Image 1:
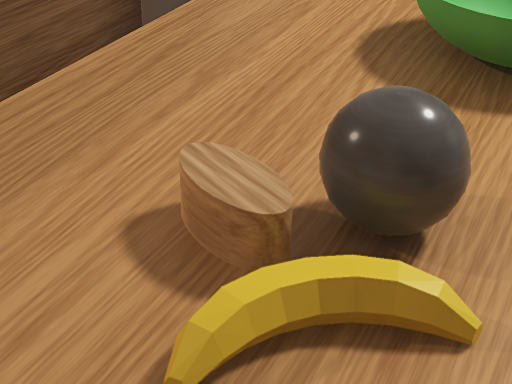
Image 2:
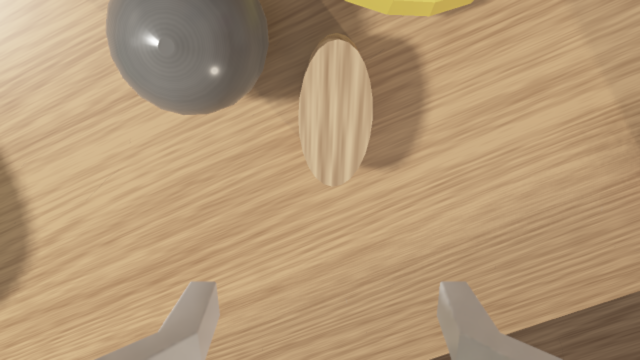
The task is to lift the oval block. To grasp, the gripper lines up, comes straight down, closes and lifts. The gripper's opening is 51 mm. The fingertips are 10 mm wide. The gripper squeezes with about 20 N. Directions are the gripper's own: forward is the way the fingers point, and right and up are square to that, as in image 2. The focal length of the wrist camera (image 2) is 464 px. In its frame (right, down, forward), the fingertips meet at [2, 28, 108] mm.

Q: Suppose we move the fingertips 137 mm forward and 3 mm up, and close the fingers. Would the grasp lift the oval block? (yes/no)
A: no
